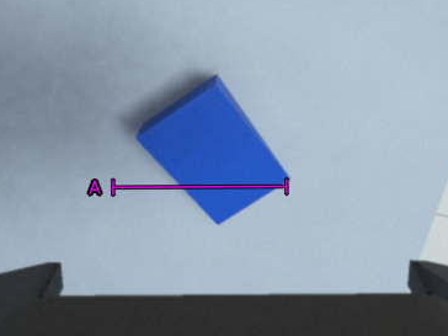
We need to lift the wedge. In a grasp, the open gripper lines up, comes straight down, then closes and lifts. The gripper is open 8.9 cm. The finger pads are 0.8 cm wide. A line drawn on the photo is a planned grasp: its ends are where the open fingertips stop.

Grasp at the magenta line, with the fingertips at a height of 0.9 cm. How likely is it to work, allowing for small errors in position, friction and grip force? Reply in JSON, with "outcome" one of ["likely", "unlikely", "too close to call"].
{"outcome": "unlikely"}
